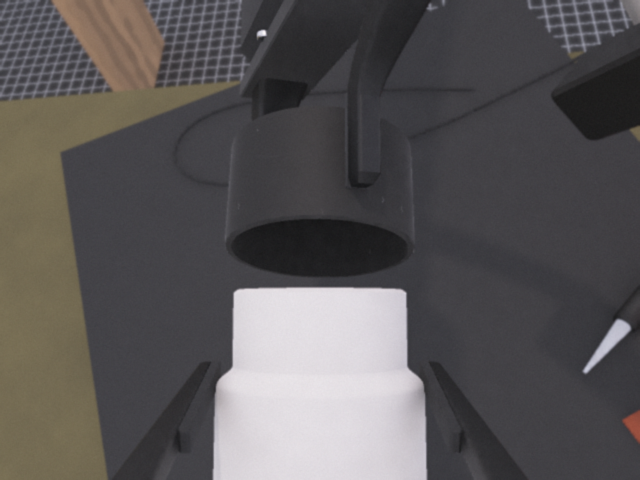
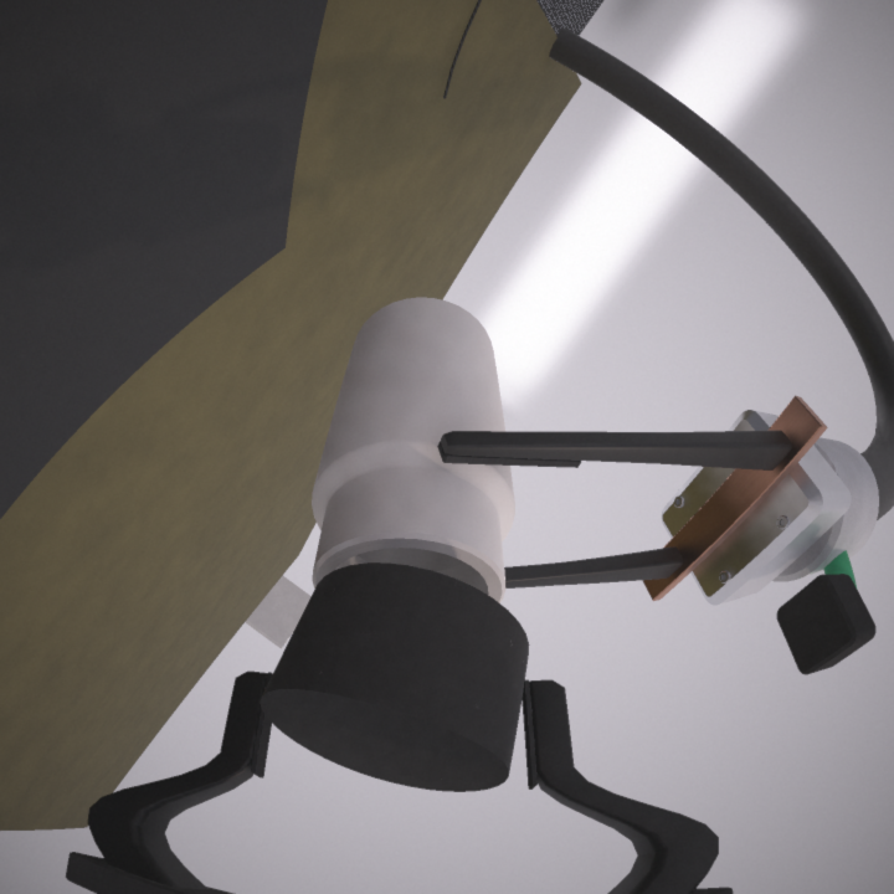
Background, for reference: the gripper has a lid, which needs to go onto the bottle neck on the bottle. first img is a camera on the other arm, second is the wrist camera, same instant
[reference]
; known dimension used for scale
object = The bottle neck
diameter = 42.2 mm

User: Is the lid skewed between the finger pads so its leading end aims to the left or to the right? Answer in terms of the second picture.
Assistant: Right

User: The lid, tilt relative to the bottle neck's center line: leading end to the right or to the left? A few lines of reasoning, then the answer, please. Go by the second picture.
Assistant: Leading end at (417, 635)
20 mm back along its center line: (390, 720)
If it were straight, that would be at (414, 726)
The difference has a component of 24.2 px to the left
At about 5.39 px/mm, that's 24.2 / 5.39 = 4.5 mm
Its tail end leans asin(4.5 / 20) = 13° that way, so its leading end points to the right
Answer: Right

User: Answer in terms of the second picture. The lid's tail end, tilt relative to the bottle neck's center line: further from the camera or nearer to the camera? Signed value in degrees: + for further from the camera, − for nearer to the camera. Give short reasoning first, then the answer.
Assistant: If it were straight, the lid would be seen about 64° from end-on
It's seen about 60° from end-on
Its tail end leans 64 - 60 = 4° nearer to the camera, so its leading end points further from the camera
Answer: -4
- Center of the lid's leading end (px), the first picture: (319, 251)
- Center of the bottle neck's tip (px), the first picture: (320, 290)
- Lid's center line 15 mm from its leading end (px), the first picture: (320, 195)
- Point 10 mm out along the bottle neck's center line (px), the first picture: (320, 250)
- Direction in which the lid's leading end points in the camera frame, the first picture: [-0.02, 0.94, -0.34]
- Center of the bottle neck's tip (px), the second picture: (408, 594)
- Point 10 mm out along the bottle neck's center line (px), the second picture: (406, 635)
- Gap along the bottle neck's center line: 9.4 mm
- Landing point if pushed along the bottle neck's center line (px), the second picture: (419, 596)
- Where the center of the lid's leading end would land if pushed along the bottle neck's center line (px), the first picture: (319, 290)

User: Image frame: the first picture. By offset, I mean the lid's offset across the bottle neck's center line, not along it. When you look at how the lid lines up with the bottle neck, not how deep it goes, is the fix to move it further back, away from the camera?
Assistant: Yes

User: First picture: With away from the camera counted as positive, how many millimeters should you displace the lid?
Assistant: 2.4 mm

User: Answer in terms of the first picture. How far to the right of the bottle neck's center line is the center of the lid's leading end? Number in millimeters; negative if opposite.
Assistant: -0.1
